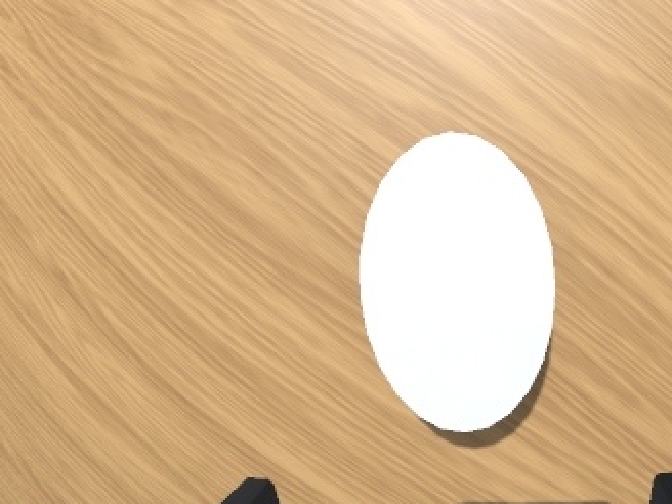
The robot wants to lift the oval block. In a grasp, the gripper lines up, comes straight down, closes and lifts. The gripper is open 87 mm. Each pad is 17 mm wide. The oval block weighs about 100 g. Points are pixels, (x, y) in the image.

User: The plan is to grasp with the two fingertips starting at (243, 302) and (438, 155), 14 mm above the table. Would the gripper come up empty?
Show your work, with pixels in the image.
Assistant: Way in: a finger hits the oval block at (448, 169).
Answer: Yes.
